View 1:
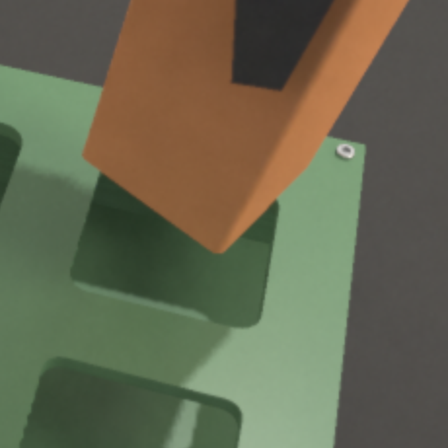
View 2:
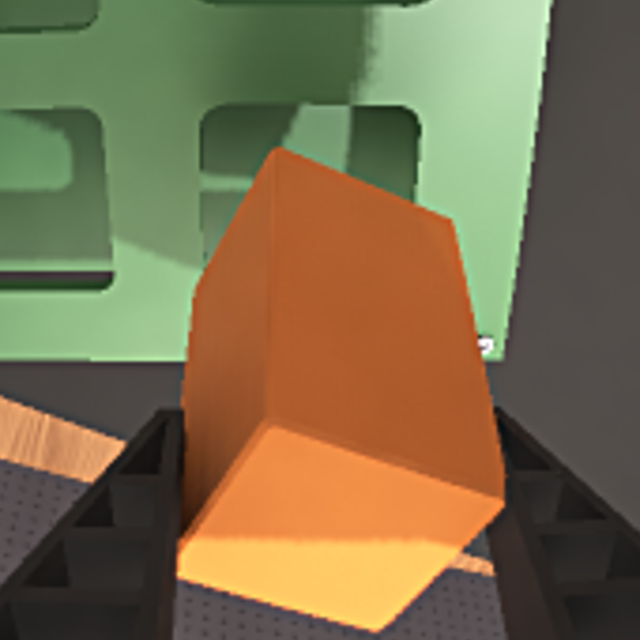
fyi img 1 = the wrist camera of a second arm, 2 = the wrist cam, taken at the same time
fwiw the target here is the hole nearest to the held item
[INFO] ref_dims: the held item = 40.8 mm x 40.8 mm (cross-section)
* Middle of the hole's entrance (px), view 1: [177, 238]
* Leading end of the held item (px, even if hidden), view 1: [195, 162]
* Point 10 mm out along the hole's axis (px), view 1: [185, 211]
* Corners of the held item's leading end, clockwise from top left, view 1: [83, 158], [176, 79], [304, 166], [216, 254]
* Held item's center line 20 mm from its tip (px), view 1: [223, 100]
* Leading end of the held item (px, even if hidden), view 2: [321, 256]
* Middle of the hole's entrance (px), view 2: [308, 203]
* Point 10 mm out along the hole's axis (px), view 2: [310, 225]
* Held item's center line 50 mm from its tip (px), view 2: [327, 435]
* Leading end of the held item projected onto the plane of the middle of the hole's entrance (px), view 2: [315, 198]
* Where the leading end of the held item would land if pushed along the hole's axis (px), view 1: [173, 232]
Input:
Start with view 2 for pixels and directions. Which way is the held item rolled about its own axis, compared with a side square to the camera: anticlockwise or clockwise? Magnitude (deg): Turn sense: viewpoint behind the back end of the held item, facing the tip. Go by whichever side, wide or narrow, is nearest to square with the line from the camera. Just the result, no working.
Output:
Clockwise, 29°
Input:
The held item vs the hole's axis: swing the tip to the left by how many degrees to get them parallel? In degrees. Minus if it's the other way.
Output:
2
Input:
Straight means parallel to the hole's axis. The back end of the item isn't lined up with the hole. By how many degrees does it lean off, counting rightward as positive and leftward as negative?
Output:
-2°
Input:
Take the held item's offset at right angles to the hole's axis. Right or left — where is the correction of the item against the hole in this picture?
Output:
Left
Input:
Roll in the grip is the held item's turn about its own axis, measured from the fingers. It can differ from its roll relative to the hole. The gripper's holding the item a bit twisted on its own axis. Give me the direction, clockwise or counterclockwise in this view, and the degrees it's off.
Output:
Clockwise, 25°
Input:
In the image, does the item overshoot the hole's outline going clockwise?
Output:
Yes.
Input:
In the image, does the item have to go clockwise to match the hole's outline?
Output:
No.
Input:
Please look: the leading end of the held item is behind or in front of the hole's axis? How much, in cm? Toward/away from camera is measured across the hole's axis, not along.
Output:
In front, 0.1 cm
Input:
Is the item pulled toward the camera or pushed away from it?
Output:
pulled
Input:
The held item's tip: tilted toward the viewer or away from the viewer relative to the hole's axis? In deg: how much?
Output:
Toward, 5°
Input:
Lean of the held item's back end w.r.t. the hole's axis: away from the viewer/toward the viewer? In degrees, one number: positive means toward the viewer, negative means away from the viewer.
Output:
-5
